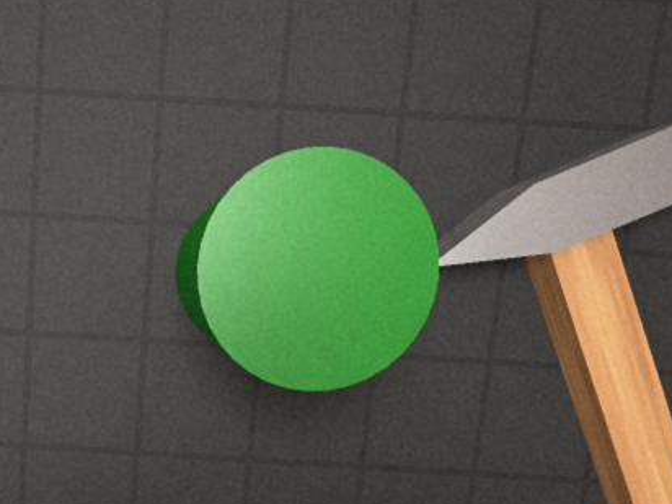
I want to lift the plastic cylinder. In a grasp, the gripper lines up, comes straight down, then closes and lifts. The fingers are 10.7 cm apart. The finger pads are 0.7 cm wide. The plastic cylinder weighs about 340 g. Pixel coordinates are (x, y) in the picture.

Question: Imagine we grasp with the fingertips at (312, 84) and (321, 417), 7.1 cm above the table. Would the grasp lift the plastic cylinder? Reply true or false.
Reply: true
